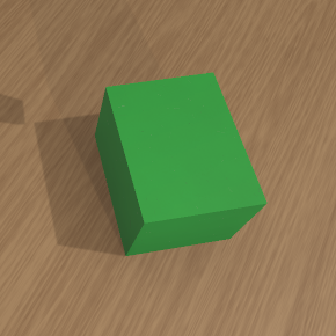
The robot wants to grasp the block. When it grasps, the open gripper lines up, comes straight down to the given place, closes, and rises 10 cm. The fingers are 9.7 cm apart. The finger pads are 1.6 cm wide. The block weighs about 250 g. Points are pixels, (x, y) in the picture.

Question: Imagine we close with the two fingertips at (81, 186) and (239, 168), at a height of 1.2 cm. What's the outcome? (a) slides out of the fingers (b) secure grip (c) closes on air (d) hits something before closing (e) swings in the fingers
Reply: b
